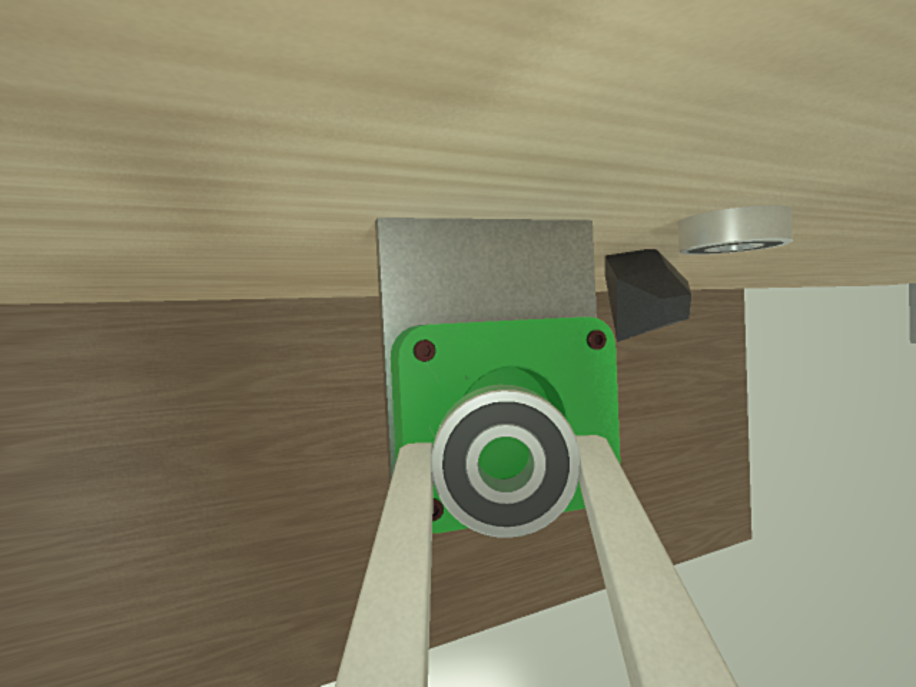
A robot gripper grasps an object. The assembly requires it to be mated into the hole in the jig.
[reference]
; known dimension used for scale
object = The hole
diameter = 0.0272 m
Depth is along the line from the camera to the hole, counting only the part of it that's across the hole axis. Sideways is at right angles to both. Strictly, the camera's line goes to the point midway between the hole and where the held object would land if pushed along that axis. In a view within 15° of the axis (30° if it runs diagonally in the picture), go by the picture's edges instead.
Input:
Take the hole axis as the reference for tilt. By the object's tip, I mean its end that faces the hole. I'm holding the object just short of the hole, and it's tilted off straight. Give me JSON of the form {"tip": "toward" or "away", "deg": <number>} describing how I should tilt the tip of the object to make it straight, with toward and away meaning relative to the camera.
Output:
{"tip": "toward", "deg": 16}
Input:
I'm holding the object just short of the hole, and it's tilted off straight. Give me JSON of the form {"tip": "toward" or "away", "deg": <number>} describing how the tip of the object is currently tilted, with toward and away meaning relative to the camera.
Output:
{"tip": "away", "deg": 16}
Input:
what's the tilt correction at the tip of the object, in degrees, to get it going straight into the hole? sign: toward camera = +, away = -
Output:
+16°
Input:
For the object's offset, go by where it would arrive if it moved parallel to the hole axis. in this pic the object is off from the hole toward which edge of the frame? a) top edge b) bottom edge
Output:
b
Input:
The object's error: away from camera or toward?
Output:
Toward the camera.
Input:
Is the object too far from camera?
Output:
No
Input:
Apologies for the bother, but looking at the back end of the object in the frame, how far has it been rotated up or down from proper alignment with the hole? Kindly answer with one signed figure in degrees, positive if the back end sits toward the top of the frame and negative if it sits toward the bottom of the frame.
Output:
-9°
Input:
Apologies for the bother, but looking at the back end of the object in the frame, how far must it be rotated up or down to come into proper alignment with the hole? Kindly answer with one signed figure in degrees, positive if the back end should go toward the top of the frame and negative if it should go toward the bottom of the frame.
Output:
+9°
